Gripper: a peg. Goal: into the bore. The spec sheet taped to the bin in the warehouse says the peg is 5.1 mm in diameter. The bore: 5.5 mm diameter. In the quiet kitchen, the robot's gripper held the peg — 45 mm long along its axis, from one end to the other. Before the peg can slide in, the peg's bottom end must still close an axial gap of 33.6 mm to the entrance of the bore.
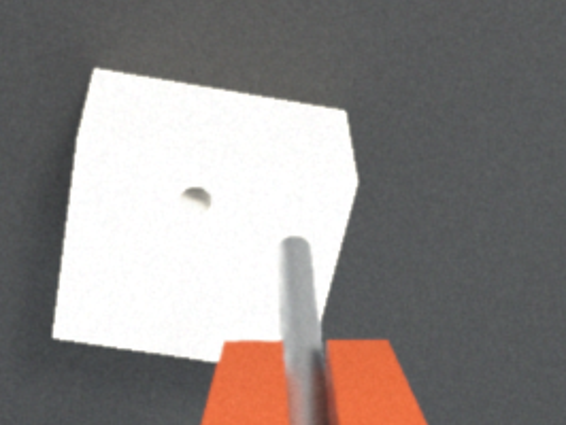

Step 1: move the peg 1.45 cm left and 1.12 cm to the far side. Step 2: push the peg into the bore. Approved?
Yes. It's already straight, so go ahead.
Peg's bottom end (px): (293, 250)
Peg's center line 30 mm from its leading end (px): (303, 387)
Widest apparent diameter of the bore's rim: 34 px
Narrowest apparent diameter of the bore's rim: 29 px
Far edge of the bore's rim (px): (195, 217)
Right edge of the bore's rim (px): (212, 202)
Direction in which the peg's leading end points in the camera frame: [0.00, -0.56, 0.83]
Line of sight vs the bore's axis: 29°
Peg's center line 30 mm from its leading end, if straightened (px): (304, 386)
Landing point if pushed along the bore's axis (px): (285, 140)
